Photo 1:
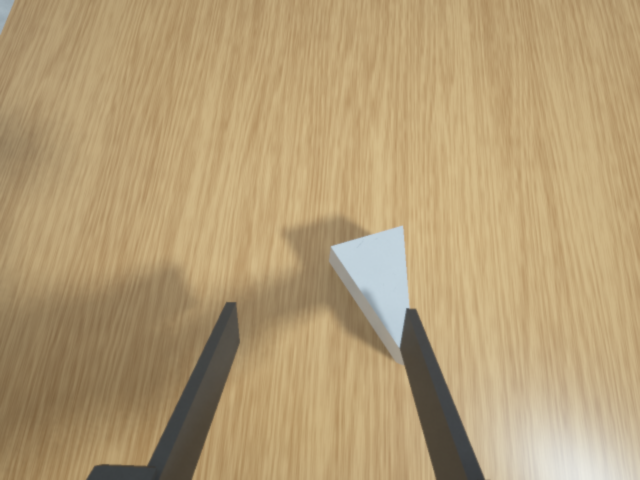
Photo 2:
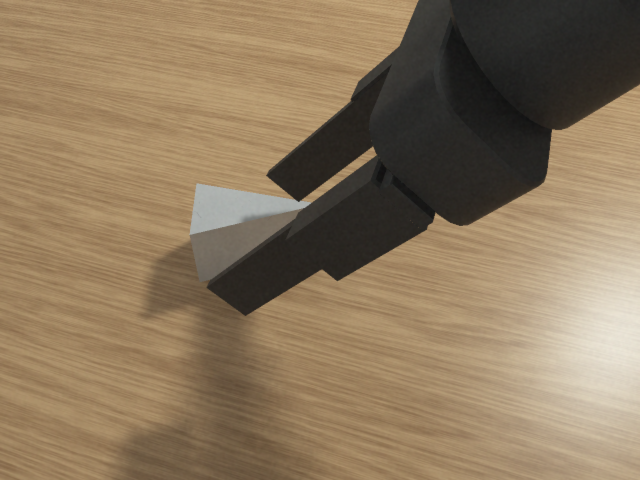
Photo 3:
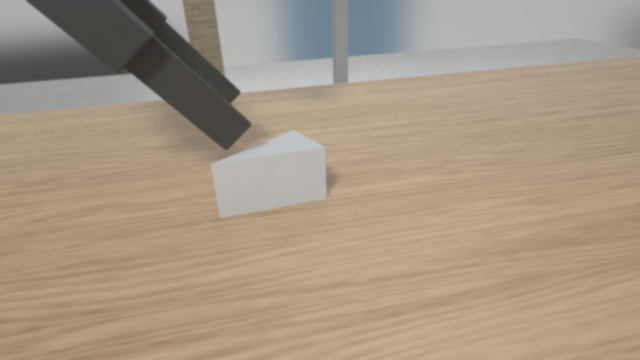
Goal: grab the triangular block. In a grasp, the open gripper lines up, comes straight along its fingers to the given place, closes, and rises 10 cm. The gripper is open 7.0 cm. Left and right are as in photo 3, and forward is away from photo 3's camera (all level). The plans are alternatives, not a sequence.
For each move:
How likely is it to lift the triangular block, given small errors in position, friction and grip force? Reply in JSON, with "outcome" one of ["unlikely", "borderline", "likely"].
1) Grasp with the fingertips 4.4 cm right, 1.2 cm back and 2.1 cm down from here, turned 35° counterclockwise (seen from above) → {"outcome": "likely"}
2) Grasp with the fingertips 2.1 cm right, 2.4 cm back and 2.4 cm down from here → {"outcome": "likely"}
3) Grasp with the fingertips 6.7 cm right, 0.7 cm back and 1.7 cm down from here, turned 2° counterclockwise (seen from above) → {"outcome": "unlikely"}
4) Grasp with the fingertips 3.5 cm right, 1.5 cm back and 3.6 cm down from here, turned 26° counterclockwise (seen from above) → {"outcome": "likely"}
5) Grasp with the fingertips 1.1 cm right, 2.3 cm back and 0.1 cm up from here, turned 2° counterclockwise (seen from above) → {"outcome": "unlikely"}
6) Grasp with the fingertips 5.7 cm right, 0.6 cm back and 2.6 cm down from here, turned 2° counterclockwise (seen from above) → {"outcome": "likely"}
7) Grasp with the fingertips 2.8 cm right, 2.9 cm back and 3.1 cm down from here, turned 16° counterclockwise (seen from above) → {"outcome": "likely"}
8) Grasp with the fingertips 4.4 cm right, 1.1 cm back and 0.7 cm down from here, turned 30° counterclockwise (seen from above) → {"outcome": "borderline"}
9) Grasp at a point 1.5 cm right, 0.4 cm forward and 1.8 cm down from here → {"outcome": "unlikely"}
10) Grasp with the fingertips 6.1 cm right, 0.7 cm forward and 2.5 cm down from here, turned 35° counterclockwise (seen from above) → {"outcome": "unlikely"}
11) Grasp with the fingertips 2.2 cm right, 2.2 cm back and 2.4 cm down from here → {"outcome": "likely"}
